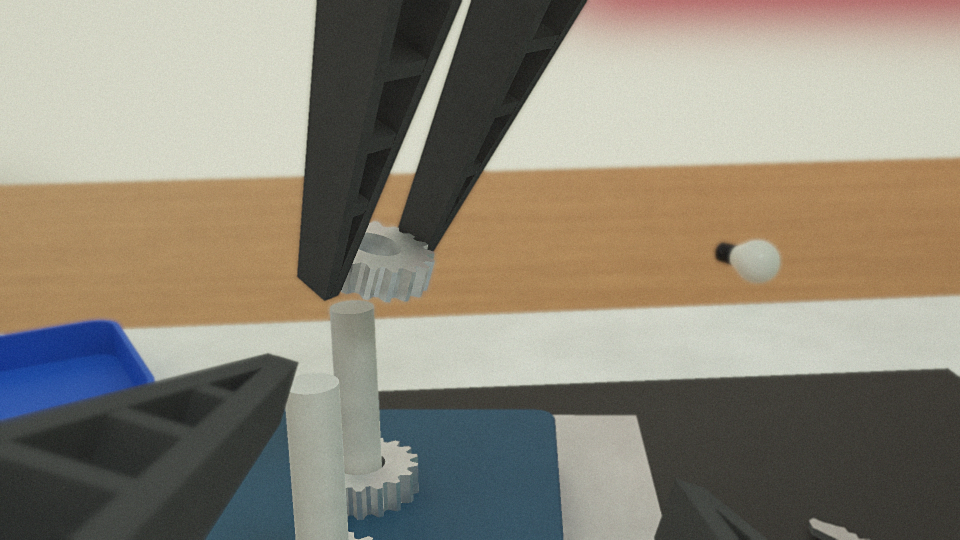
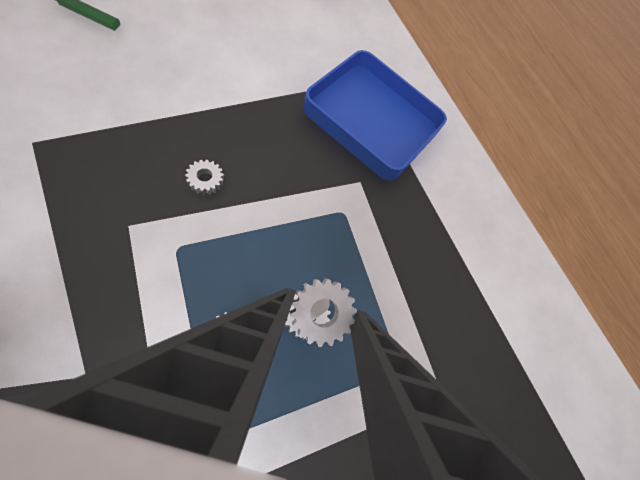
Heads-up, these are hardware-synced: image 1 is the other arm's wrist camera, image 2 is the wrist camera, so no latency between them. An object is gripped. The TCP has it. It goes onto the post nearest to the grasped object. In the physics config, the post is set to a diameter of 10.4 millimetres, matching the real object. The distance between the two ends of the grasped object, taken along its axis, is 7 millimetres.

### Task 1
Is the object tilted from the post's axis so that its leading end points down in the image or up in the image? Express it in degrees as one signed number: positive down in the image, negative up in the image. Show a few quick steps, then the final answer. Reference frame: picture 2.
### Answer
Leading end at [321, 310]
10 mm back along its center line: [325, 314]
If it were straight, that would be at [326, 306]
The difference has a component of 7.2 px down in the image
At about 2.43 px/mm, that's 7.2 / 2.43 = 3.0 mm
Its rear end leans asin(3.0 / 10) = 17° that way, so its leading end points up in the image
Answer: -17
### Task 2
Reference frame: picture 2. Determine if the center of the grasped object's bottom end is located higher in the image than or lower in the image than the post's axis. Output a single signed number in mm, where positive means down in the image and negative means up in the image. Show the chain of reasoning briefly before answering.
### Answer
Leading end at [321, 310], post at [319, 302]
Gap along the axis ≈ 8.8 mm
Pushed straight on, it lands at [318, 312]
Its miss has a component of 10.2 px down in the image
Scale that way ≈ 2.11 px/mm
Offset = 10.2 / 2.11 = 4.8 mm
Answer: 4.8
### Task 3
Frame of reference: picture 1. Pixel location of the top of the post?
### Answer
[351, 306]
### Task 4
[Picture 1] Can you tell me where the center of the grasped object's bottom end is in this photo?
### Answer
[367, 272]
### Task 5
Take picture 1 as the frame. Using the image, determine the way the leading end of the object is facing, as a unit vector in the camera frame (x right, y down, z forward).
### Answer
[-0.26, 0.89, 0.37]
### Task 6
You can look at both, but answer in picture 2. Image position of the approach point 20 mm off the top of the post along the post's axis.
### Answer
[327, 294]
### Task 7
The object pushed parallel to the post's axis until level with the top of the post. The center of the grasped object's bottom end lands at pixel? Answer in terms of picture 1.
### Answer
[369, 309]
